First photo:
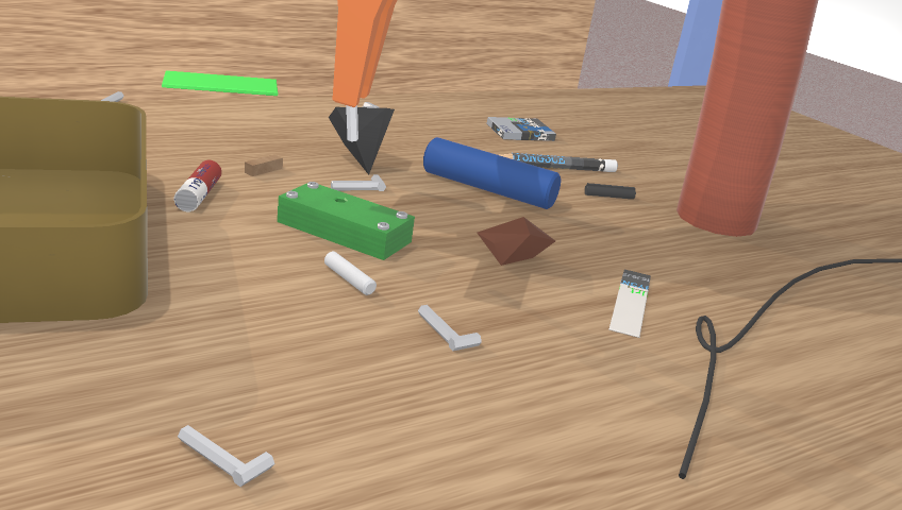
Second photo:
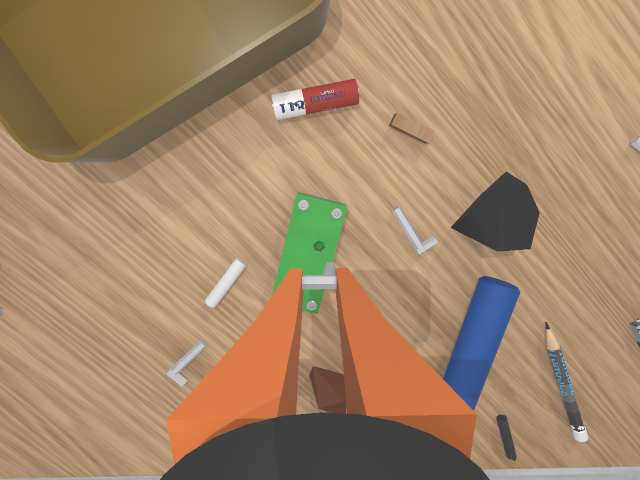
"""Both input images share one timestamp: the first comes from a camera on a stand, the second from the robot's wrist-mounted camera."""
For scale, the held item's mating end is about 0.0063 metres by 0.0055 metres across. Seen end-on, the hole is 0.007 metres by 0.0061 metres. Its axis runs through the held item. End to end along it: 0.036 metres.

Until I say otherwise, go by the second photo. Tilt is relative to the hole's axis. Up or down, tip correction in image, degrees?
Up 6°
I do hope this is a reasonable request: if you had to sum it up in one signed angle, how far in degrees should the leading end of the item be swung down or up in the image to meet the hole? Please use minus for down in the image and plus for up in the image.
+6°
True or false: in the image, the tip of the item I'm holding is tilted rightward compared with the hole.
True
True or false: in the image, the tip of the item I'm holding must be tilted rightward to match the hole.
False
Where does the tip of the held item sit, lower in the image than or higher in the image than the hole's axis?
Lower
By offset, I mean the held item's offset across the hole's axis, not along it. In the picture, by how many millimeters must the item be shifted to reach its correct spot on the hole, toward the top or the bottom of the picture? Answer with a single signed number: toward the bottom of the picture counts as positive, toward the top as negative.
-3 mm
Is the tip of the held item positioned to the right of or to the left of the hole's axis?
Right
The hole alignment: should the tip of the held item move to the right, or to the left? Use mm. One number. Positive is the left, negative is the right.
5
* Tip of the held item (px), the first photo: [352, 140]
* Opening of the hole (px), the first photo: [340, 199]
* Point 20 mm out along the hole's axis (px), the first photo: [343, 167]
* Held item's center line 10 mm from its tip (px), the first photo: [352, 123]
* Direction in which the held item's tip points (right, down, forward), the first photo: [-0.02, 0.88, 0.48]
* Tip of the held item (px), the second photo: [330, 267]
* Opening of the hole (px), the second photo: [319, 246]
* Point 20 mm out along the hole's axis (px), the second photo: [320, 255]
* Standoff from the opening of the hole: 36 mm
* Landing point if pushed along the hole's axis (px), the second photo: [326, 250]
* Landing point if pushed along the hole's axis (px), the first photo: [347, 198]
